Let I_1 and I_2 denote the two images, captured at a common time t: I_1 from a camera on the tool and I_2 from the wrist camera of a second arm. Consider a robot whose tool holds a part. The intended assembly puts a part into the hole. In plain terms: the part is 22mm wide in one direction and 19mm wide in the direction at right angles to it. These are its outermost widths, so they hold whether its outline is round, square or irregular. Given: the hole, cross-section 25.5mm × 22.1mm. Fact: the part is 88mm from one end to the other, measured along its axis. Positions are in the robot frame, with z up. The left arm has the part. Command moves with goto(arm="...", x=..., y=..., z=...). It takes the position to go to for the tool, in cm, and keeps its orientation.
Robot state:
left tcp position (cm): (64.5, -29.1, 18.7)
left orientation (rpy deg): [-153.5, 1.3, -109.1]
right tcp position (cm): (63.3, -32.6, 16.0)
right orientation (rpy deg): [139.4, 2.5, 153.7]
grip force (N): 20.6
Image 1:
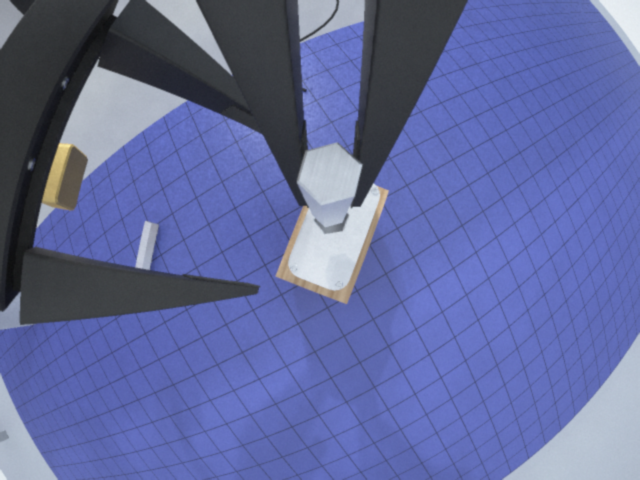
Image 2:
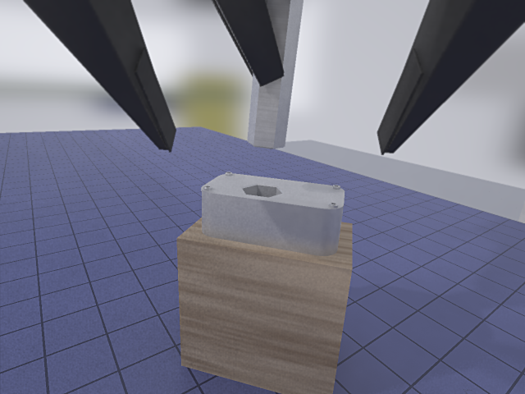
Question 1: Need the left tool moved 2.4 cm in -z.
goto(arm="left", x=64.5, y=-29.1, z=16.3)
